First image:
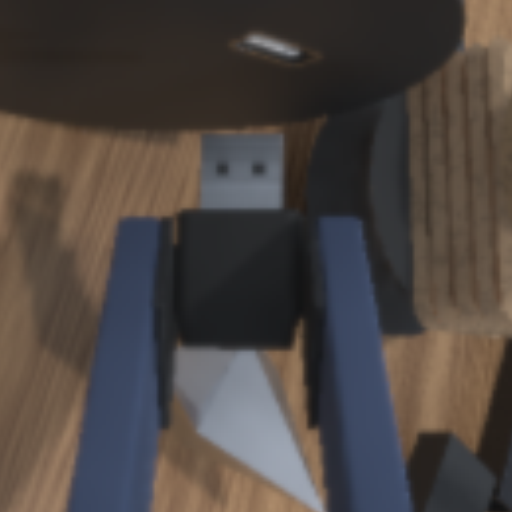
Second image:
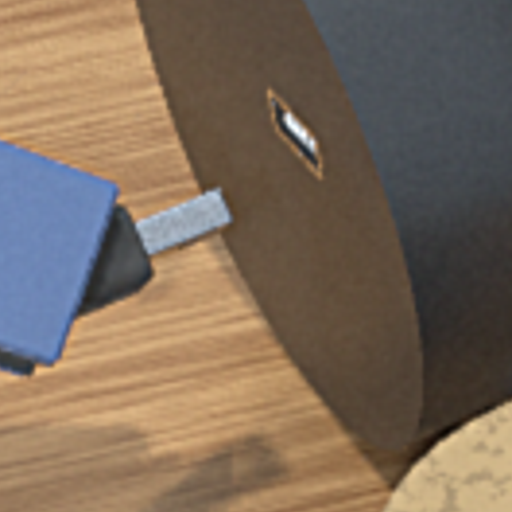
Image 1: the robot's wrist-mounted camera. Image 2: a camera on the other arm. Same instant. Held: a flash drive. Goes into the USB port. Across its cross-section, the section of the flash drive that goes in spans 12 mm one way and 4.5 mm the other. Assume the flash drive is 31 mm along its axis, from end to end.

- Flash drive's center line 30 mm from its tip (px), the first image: (237, 339)

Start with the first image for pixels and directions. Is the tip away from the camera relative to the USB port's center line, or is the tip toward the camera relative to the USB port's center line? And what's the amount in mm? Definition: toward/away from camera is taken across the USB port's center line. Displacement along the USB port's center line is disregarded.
Away, 5.0 mm

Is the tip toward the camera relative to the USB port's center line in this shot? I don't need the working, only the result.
No
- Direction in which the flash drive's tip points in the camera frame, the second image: [0.88, -0.38, 0.28]

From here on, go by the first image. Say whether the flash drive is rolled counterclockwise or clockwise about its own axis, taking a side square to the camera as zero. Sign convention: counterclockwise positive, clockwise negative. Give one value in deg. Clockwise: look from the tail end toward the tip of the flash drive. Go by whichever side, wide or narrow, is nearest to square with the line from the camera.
+2.5
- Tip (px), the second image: (218, 212)

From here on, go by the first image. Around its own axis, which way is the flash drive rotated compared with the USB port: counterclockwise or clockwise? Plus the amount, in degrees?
Counterclockwise, 43.1°
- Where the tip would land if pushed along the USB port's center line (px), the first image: (242, 62)
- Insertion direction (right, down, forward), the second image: [0.88, -0.38, 0.29]
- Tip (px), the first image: (241, 137)
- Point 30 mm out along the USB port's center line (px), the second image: (77, 224)
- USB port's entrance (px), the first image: (276, 50)
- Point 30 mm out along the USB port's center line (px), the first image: (276, 250)
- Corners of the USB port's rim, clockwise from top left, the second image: (270, 93), (314, 141), (320, 174), (277, 126)

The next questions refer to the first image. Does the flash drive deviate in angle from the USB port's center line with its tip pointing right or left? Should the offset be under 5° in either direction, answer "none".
none
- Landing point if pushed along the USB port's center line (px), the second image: (302, 176)
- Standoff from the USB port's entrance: 12.0 mm
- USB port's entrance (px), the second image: (295, 133)
